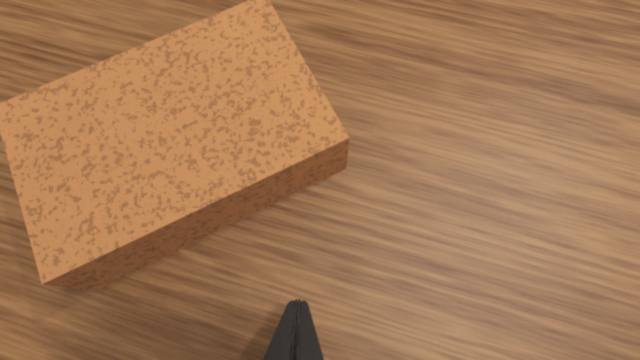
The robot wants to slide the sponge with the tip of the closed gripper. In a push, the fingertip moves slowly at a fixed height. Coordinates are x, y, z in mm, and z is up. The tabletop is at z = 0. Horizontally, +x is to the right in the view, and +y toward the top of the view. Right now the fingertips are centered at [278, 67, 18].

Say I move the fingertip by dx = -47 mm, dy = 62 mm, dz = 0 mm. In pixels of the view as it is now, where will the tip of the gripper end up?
[176, 134]

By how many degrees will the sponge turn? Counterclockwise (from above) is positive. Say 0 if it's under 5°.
0

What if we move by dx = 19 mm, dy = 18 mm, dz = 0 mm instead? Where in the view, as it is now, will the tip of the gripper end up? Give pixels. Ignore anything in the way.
[355, 251]

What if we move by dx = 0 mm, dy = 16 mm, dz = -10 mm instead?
[301, 260]
